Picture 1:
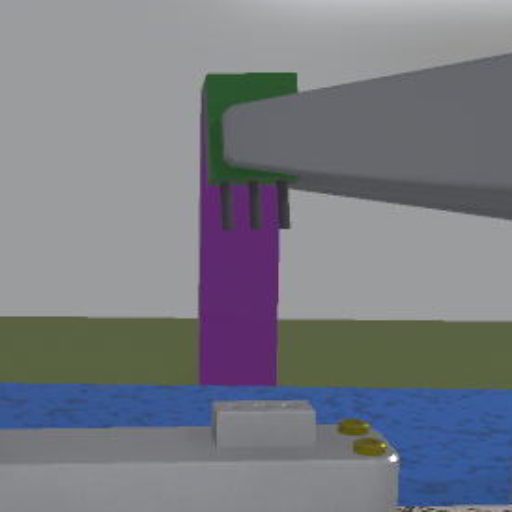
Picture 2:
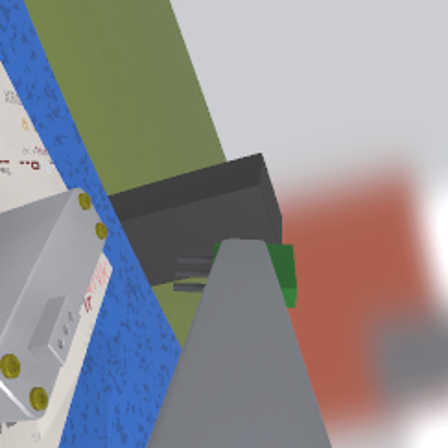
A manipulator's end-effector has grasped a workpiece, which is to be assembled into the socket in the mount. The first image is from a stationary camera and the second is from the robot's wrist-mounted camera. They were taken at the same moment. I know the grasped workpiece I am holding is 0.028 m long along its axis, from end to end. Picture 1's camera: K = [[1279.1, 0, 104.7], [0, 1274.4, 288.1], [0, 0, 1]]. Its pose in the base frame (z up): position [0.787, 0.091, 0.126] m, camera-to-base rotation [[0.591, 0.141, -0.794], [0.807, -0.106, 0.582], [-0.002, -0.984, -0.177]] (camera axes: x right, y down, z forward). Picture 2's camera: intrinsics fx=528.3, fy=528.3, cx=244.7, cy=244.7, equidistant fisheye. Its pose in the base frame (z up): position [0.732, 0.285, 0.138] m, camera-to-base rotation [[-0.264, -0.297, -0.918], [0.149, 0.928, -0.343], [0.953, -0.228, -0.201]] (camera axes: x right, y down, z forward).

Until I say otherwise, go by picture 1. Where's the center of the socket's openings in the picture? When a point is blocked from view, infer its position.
(263, 405)
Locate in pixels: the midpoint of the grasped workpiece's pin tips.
(256, 228)
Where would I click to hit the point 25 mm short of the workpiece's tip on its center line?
(249, 93)
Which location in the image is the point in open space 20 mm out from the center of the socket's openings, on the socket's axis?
(265, 301)
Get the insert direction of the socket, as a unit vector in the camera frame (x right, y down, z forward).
[0.00, 0.98, 0.18]
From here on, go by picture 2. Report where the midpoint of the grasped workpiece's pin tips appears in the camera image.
(176, 272)
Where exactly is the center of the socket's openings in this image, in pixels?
(66, 329)
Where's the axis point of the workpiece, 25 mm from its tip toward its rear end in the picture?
(281, 275)
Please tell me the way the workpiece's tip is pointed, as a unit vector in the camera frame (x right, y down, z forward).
[-1.00, -0.02, 0.00]
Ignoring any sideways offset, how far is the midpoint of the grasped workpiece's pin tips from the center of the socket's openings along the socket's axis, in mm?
34.8 mm
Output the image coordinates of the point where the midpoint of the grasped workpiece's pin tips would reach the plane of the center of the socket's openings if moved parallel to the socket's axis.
(55, 300)
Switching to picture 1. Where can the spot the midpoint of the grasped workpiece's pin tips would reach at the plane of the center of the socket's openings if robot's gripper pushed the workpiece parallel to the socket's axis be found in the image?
(252, 417)
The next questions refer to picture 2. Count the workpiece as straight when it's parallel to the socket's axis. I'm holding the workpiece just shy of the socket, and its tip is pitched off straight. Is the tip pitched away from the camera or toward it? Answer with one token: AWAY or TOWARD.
TOWARD
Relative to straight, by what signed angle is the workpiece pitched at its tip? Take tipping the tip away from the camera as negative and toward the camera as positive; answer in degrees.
+13°
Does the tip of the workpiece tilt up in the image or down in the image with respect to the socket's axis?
Up
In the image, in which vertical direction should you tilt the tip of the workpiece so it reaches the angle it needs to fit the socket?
Down
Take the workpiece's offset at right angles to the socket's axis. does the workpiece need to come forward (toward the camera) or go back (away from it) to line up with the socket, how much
back, 2.4 mm
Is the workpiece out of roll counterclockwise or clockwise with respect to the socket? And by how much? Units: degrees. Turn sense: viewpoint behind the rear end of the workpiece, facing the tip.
0°
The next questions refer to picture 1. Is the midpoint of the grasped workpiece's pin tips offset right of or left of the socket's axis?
Left
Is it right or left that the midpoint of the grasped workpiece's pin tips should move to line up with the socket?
Right
